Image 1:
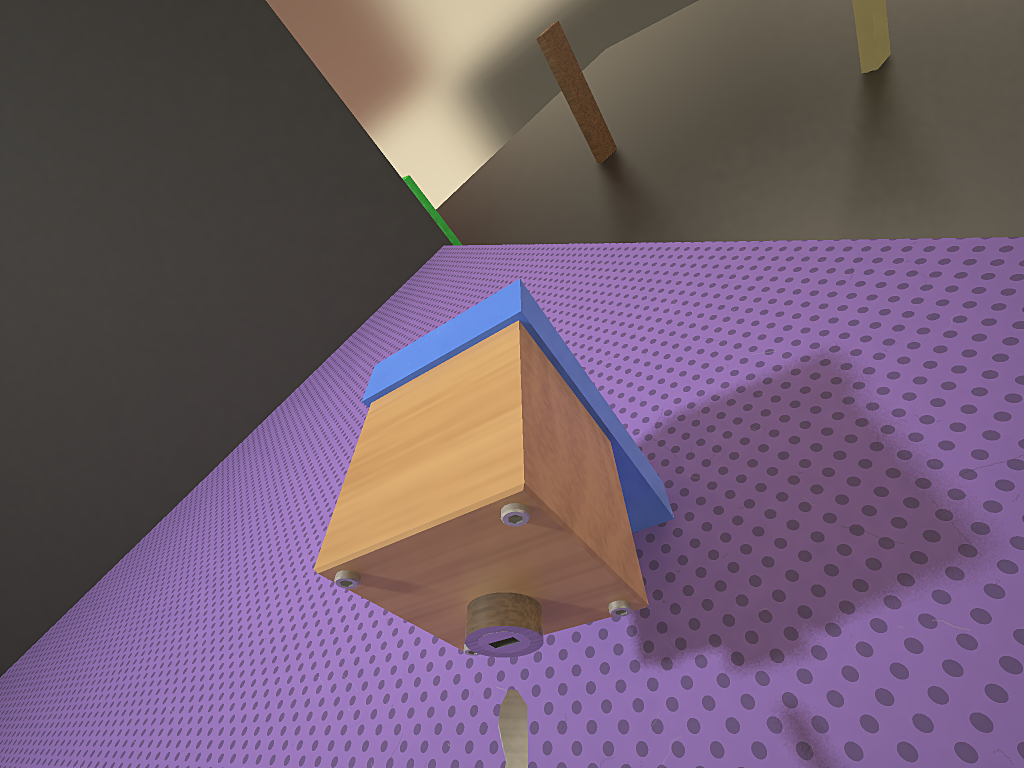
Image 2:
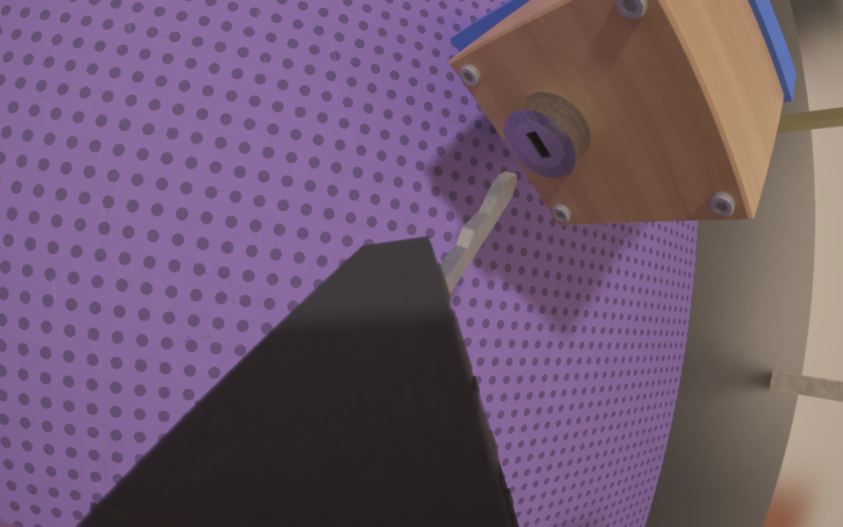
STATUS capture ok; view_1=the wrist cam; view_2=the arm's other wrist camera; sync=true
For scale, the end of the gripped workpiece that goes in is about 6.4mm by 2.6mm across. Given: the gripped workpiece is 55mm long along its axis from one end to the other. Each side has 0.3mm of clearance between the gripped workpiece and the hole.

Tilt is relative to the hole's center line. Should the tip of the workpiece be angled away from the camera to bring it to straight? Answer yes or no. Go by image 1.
no
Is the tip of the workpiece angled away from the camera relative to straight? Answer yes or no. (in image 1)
yes
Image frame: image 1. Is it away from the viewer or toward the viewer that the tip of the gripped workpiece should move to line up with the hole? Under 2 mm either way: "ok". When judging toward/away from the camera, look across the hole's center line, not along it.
ok
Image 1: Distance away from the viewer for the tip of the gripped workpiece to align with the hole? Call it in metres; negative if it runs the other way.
-0.0012
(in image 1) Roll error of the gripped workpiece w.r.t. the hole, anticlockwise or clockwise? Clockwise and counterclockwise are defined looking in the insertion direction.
Clockwise
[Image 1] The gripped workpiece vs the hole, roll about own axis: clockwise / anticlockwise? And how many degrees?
33° clockwise
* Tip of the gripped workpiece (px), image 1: (512, 692)
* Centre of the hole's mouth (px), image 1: (504, 642)
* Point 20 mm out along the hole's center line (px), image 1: (503, 750)
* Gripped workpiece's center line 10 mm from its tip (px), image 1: (511, 747)
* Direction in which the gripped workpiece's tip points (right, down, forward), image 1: [0.01, -0.53, 0.85]
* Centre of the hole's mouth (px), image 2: (538, 145)
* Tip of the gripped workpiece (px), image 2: (511, 175)
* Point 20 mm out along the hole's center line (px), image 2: (488, 202)
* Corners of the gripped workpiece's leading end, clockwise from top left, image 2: (505, 171), (516, 174), (517, 180), (506, 177)
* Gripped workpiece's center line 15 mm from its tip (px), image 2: (479, 224)
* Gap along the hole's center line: 0.0097 m
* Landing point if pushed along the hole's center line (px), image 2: (534, 149)
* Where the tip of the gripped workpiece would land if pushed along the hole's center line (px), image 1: (512, 644)
